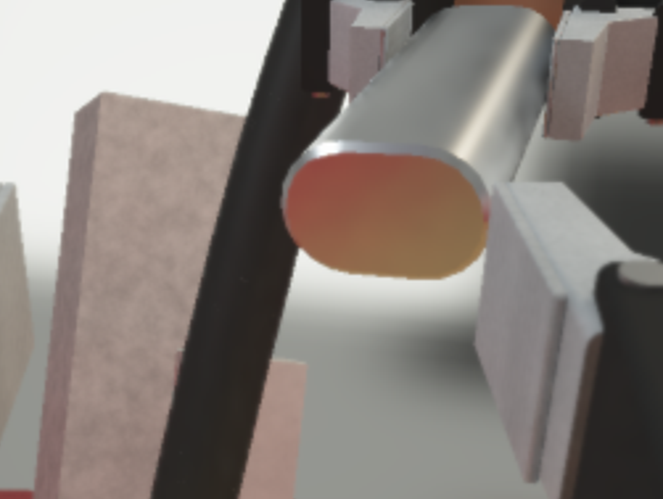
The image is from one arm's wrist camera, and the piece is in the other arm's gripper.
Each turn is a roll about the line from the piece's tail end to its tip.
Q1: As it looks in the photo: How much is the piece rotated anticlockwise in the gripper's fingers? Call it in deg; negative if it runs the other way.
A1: 3.2
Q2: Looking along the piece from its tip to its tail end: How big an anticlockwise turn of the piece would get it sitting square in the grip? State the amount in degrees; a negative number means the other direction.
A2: -3.2
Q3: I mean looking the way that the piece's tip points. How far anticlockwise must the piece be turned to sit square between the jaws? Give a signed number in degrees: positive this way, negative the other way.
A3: 3.2
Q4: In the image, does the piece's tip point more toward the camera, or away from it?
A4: Toward
